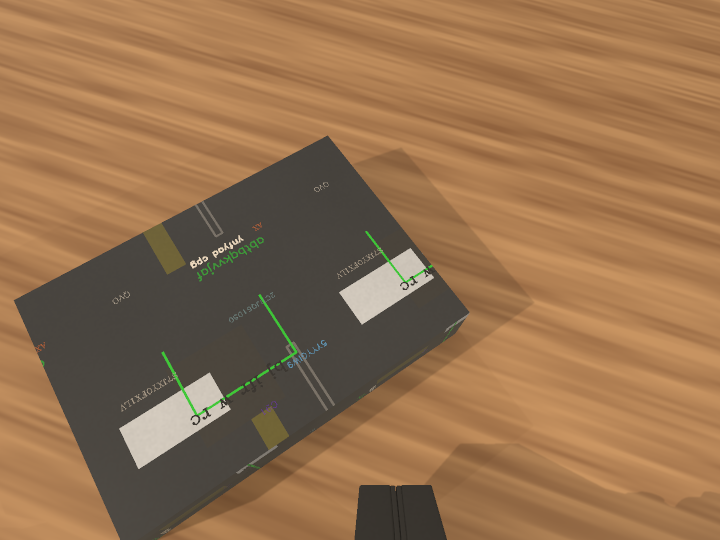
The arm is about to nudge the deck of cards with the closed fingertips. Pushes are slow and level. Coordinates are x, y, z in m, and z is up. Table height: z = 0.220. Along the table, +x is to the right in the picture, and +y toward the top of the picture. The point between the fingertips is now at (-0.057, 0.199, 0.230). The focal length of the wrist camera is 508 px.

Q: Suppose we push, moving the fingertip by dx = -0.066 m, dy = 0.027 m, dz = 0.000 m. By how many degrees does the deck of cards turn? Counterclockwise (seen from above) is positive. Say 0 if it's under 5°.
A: -40
